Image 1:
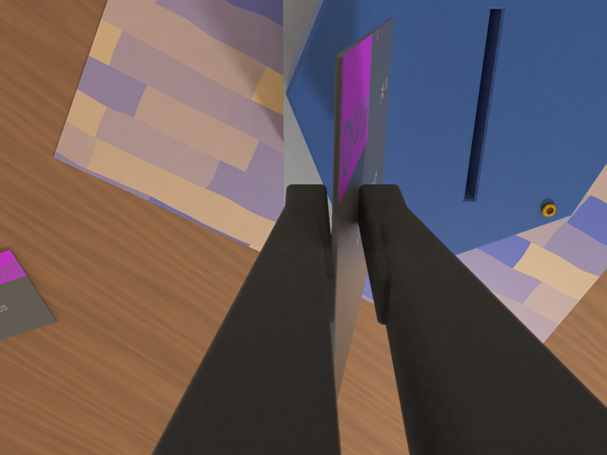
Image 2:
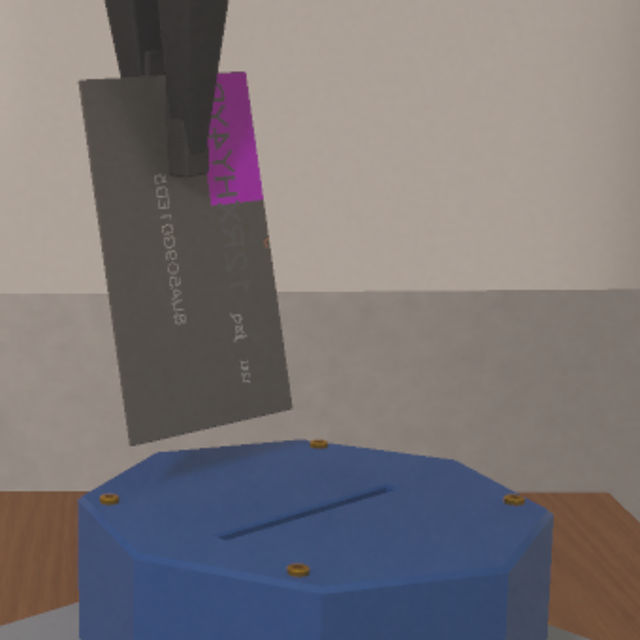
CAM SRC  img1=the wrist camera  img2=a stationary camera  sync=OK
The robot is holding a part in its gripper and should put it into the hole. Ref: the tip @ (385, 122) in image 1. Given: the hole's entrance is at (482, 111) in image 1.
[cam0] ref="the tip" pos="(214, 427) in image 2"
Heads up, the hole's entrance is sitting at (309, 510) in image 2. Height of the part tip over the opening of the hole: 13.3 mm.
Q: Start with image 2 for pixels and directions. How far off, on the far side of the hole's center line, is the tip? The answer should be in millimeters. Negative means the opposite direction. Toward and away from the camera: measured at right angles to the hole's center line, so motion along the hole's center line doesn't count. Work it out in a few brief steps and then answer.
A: Image 2: tip at (214, 427), hole at (309, 510)
Image 1: tip at (385, 122), hole at (482, 111)
Let g be the gap along the axis, d the offset away from image 2's camera, and s the offset to the right in image 2
s ≈ -22.3 mm
In image 2 it looks 19.1 mm out along the axis: 0.95 g + 0.32 d + 0.01 s = 19.1
In image 1 it looks -18.7 mm out along the axis: 0.37 g - 0.91 d + 0.2 s = -18.7
Solving: g = 13.3 mm, d = 21.0 mm
Final answer: 21.0

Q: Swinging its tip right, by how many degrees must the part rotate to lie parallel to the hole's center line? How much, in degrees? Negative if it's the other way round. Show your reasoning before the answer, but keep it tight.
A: Tip at (214, 427)
50 mm back along its center line: (185, 223)
If it were straight, that would be at (215, 222)
The difference has a component of 31.4 px left
At about 4.22 px/mm, that's 31.4 / 4.22 = 7.4 mm
Its back end leans asin(7.4 / 50) = 9° that way, so its tip points right
Final answer: -9

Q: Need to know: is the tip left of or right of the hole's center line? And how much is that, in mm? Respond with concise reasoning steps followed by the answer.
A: Tip at (214, 427), hole at (309, 510)
Gap along the axis ≈ 13.3 mm
Pushed straight in, it lands at (214, 479)
Its miss has a component of 96.0 px left
Scale that way ≈ 4.3 px/mm
Offset = 96.0 / 4.3 = 22.3 mm
Final answer: left, 22.3 mm

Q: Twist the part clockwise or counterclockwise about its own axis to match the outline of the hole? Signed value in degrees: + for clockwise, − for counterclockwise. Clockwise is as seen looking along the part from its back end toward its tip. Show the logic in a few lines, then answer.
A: Across its tip, its midline runs from (135, 445) to (287, 410)
Matched to the hole, that would run from (134, 445) to (288, 410)
So it's rolled about 0°
Final answer: 0

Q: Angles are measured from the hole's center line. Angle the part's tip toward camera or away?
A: away

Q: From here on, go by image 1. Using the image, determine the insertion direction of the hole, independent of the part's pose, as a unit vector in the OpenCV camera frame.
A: [0.00, -0.41, 0.91]

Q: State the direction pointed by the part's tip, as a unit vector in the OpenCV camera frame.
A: [0.21, -0.39, 0.89]

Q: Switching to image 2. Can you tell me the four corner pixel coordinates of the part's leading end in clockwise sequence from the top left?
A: (134, 445), (286, 410), (289, 410), (136, 445)

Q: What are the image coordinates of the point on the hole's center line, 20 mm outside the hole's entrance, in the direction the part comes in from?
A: (311, 426)

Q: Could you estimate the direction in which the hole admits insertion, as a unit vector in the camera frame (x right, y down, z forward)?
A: [0.02, 0.98, 0.19]

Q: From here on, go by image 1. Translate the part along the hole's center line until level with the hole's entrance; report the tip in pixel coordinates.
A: (379, 112)
